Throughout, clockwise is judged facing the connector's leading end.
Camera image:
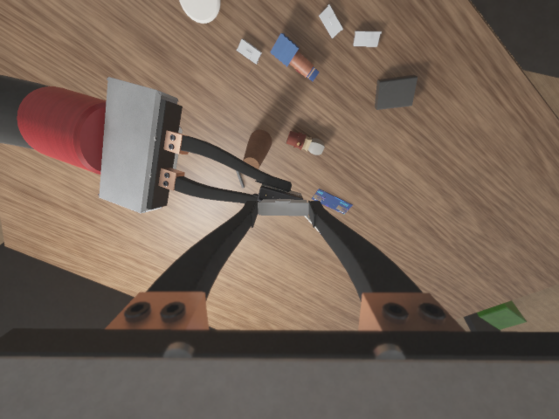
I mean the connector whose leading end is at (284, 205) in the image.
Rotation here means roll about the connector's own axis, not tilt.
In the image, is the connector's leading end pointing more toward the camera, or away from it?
away

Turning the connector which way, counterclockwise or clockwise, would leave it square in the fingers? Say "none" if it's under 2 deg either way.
none
